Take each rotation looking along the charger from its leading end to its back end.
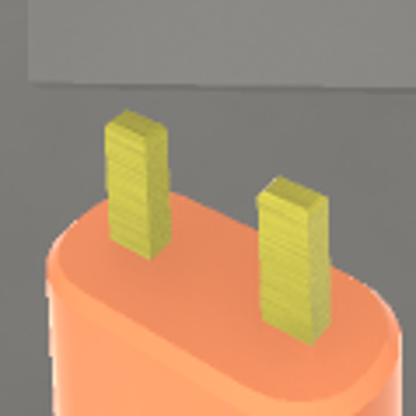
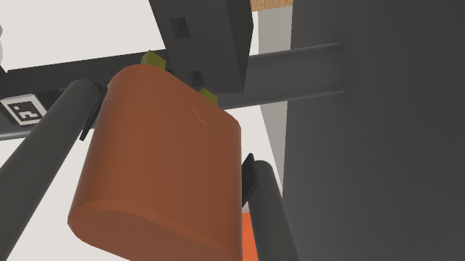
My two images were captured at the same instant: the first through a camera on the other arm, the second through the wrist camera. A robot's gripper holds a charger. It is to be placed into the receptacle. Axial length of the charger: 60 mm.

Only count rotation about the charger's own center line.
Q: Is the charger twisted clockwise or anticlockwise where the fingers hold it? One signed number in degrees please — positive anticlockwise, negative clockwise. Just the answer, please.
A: 16
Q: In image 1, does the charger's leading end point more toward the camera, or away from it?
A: Toward
